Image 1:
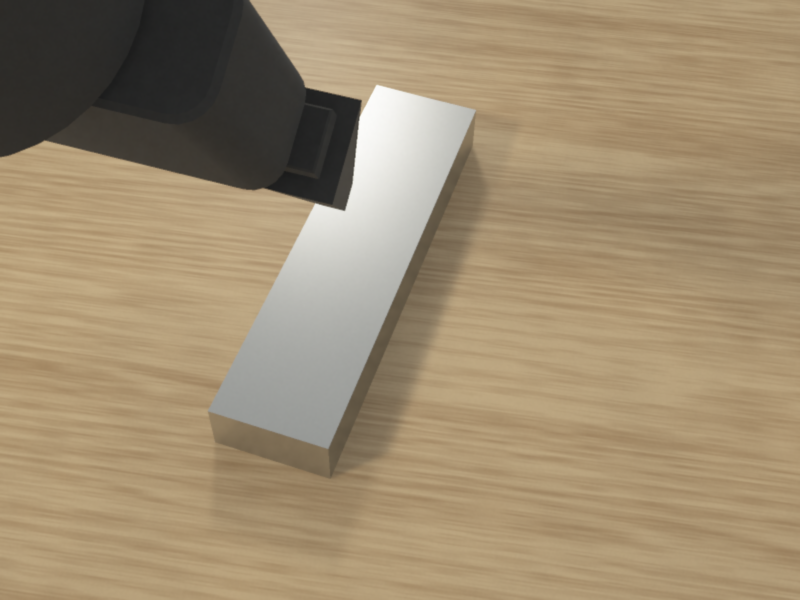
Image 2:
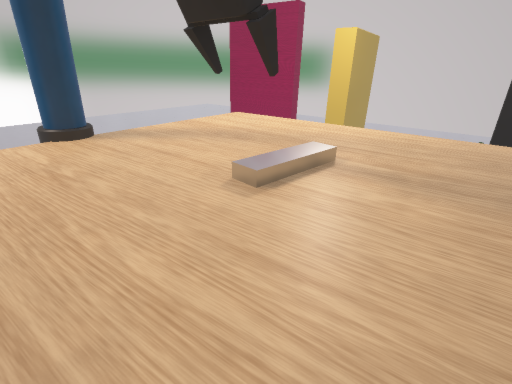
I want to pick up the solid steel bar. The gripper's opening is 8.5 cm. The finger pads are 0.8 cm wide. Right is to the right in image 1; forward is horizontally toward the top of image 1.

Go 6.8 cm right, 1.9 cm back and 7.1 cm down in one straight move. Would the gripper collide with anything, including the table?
No.
